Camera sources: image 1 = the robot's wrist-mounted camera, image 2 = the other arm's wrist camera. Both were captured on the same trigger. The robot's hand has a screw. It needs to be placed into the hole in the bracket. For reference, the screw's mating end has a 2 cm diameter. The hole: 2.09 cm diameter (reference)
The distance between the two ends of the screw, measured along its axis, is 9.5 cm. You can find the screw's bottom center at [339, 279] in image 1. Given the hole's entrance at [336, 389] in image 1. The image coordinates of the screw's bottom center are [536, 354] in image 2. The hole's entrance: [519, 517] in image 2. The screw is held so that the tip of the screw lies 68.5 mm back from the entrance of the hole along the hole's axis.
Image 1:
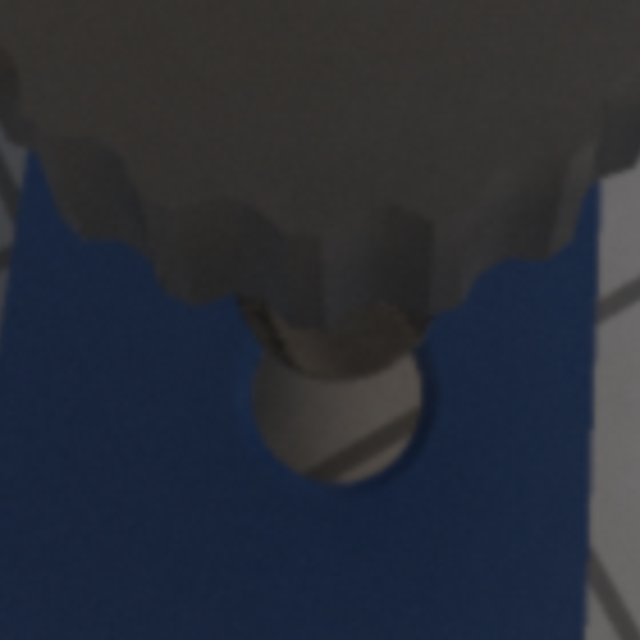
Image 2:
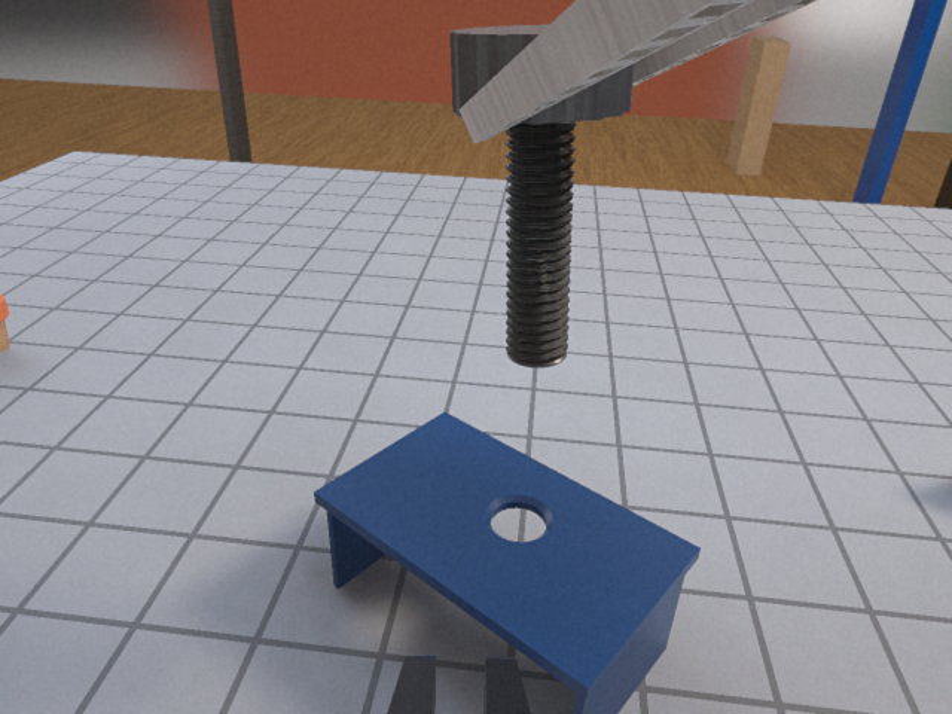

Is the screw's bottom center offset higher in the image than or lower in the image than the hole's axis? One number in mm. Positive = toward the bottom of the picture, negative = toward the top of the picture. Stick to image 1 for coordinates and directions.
+0.4
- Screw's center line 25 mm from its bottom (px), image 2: [538, 281]
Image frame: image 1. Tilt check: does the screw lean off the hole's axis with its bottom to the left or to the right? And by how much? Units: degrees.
Left, 1 deg
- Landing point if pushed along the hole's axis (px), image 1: [350, 393]
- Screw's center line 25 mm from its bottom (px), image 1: [336, 198]
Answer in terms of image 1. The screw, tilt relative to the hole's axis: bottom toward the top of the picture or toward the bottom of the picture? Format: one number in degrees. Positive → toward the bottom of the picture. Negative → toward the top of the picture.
+4
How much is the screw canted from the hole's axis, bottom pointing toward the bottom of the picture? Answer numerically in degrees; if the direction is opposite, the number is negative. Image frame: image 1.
+4
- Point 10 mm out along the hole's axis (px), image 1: [334, 376]
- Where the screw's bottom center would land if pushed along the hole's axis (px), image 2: [522, 515]
